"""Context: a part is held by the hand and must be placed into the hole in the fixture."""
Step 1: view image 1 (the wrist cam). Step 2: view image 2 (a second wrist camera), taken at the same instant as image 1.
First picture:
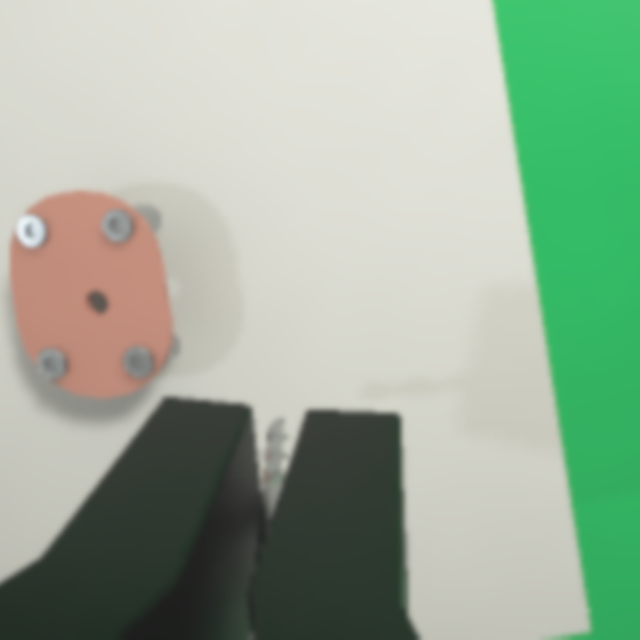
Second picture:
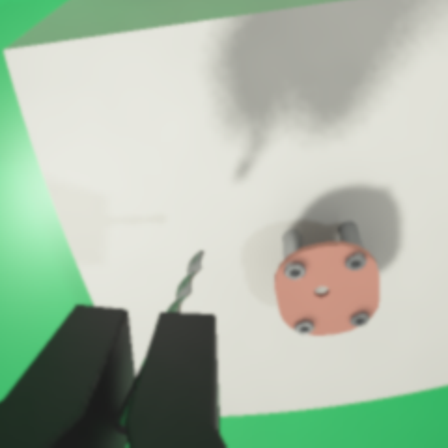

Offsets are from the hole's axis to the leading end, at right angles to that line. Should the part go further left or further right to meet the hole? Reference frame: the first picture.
left

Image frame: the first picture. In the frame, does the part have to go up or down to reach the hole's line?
It has to go up in the frame.

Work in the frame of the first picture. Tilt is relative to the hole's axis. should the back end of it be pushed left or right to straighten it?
left
